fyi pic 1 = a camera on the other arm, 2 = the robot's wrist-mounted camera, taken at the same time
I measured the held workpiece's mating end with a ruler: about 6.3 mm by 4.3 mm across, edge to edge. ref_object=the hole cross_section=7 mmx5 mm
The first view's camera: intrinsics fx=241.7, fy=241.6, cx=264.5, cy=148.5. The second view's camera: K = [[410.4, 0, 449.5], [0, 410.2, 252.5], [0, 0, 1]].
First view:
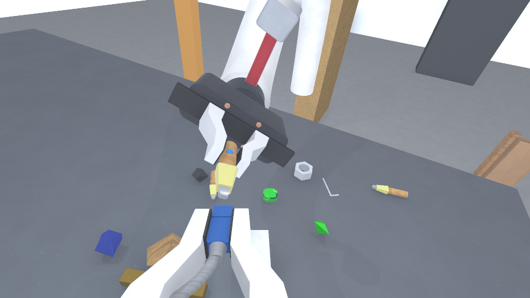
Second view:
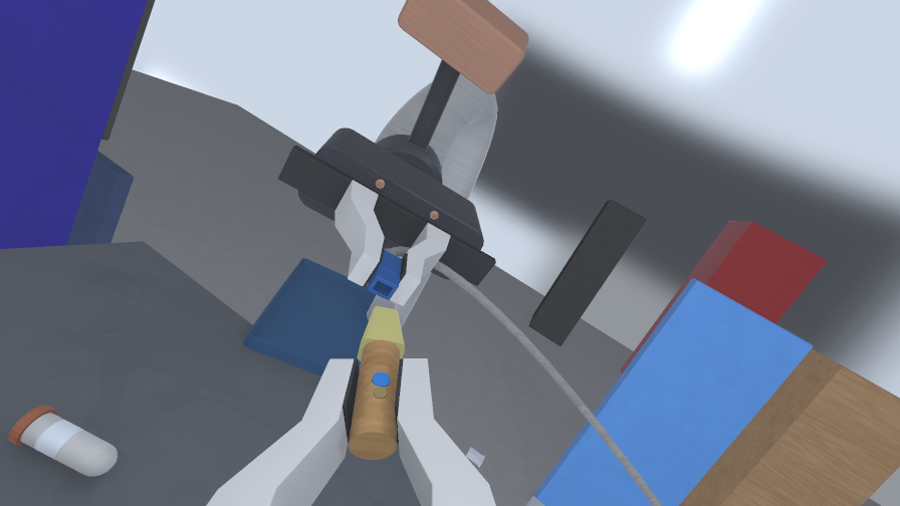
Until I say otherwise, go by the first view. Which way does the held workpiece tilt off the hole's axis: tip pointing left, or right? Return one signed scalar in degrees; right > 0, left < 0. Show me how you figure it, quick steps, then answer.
Tip at (223, 197)
50 mm back along its center line: (228, 154)
If it were straight, that would be at (231, 154)
The difference has a component of 2.6 px left
At about 1.32 px/mm, that's 2.6 / 1.32 = 2.0 mm
Its rear end leans asin(2.0 / 50) = 2° that way, so its tip points right
Answer: +2
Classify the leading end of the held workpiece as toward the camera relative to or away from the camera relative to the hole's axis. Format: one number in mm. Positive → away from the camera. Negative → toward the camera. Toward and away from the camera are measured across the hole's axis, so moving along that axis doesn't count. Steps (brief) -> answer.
The first view: tip at (223, 197), hole at (224, 211)
The second view: tip at (385, 303), hole at (382, 288)
Let g be the gap along the axis, d the offset away from the first view's camera, and s the offset to the right in the first view
s ≈ -2.0 mm
In the first view it looks 7.8 mm out along the axis: 0.69 g - 0.73 d - 0.01 s = 7.8
In the second view it looks 5.2 mm out along the axis: 0.56 g + 0.82 d - 0.14 s = 5.2
Solving: g = 10.2 mm, d = -1.0 mm
Answer: -1.0
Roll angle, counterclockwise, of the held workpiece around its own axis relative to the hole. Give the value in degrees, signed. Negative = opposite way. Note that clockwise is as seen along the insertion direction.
+17
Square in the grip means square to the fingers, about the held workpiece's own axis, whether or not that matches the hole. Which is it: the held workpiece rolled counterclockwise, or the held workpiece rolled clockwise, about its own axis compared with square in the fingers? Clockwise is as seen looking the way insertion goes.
Clockwise
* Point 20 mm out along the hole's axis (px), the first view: (228, 188)
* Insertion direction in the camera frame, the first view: [0.03, 0.48, -0.88]
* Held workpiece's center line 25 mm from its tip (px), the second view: (381, 347)
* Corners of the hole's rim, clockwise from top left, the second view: (377, 280), (393, 288), (387, 296), (372, 289)
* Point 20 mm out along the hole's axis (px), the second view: (377, 318)
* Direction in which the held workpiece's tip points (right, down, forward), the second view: [-0.08, -0.49, 0.87]
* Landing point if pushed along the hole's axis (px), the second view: (388, 288)
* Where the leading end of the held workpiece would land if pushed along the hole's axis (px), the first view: (220, 209)
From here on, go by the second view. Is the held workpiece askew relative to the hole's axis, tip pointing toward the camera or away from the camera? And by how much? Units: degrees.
Toward, 1°
